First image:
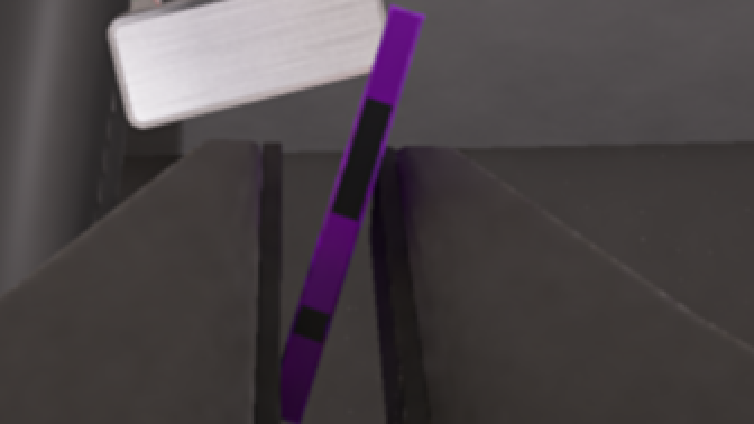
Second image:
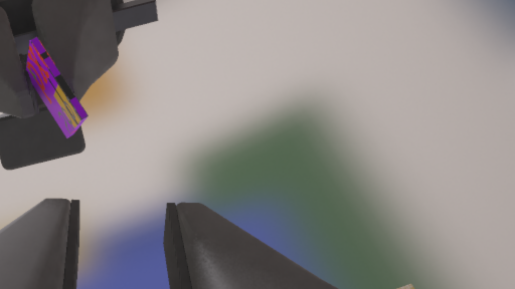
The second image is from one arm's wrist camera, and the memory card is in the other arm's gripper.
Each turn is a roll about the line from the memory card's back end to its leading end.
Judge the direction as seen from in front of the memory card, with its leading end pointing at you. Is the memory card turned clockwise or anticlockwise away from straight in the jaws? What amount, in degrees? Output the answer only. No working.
Anticlockwise, 17 degrees
